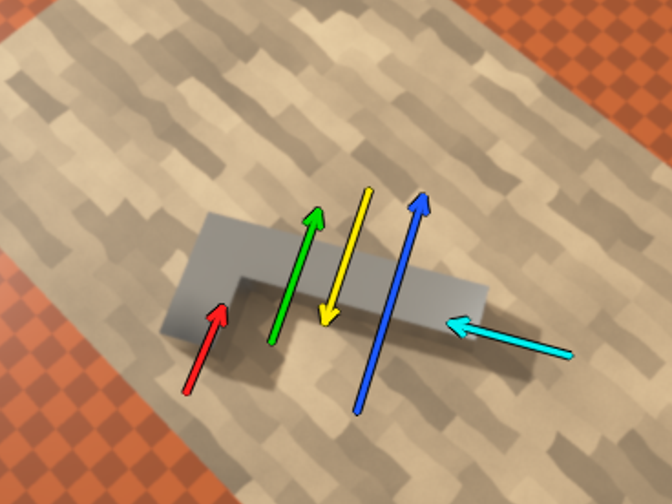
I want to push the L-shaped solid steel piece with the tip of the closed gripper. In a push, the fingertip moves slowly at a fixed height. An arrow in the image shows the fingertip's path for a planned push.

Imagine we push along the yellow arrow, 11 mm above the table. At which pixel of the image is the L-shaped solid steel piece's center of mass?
(312, 287)

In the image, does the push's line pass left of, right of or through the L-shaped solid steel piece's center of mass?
Right of it

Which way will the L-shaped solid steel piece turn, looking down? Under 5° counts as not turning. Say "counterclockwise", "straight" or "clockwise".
clockwise
